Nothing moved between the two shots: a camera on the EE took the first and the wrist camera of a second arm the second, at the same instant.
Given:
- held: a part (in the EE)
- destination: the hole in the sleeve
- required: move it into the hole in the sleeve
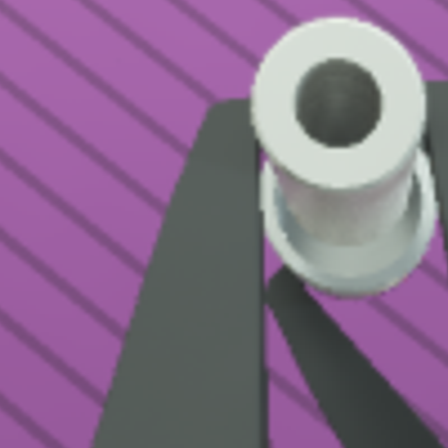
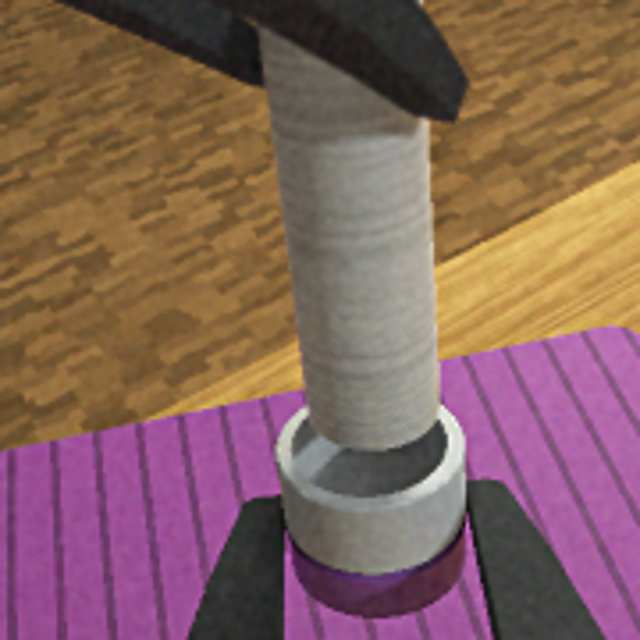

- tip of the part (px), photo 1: [346, 180]
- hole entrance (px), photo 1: [347, 197]
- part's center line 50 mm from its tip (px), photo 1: [340, 121]
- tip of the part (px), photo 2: [373, 406]
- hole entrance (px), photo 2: [368, 442]
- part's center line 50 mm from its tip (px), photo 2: [345, 84]
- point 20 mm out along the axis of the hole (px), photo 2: [358, 331]
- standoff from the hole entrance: 5.5 mm
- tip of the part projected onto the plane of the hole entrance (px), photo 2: [375, 435]
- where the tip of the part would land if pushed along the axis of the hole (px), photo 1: [346, 185]
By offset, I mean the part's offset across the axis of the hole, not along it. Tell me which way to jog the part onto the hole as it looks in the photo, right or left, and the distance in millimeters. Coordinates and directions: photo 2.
Left, 1.2 millimeters
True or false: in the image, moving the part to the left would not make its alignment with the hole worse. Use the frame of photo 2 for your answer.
True
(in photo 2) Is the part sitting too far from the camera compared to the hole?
Yes
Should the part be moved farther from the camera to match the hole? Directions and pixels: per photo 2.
No
